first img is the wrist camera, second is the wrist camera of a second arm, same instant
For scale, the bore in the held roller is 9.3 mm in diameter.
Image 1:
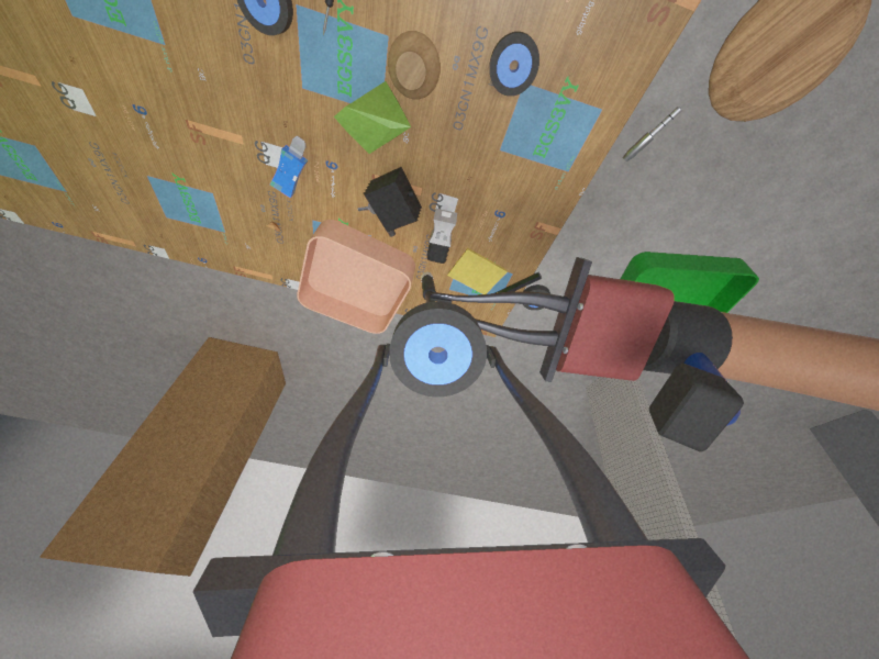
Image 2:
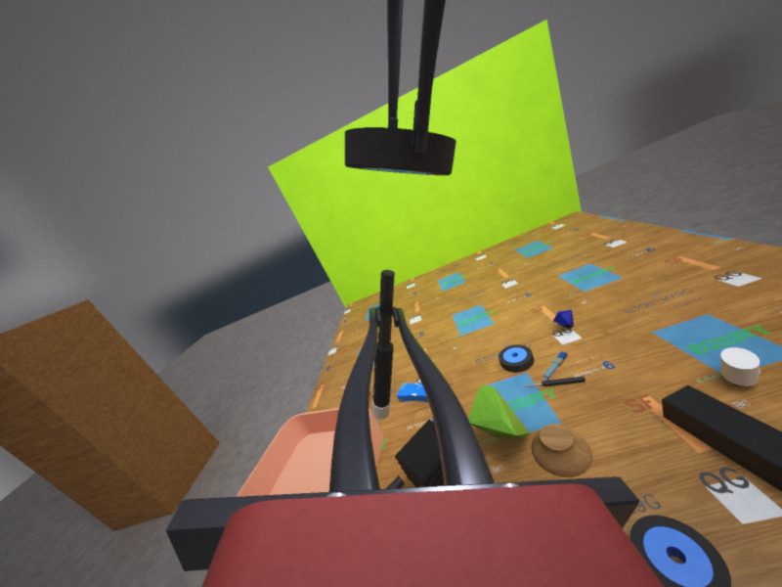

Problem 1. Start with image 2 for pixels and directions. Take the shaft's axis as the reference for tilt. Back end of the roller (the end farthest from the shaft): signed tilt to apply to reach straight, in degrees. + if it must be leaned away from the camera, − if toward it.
-4°

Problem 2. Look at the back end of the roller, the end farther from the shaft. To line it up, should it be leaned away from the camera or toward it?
Toward it

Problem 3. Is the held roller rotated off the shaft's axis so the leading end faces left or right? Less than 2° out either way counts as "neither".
neither
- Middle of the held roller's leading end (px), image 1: (437, 344)
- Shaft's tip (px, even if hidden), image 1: (432, 315)
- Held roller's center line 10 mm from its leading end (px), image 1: (438, 352)
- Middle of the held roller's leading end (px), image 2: (398, 171)
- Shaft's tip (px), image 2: (387, 271)
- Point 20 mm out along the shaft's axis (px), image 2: (389, 232)
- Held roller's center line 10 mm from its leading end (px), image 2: (400, 145)
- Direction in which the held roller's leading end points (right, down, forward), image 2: [-0.08, 0.92, 0.37]
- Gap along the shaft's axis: 47.1 mm
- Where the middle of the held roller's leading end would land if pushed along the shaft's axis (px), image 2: (392, 271)
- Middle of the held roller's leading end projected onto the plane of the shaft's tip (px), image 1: (432, 312)

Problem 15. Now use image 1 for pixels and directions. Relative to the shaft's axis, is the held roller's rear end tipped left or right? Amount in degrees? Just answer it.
3° left

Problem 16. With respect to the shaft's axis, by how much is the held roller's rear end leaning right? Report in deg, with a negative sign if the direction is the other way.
-3
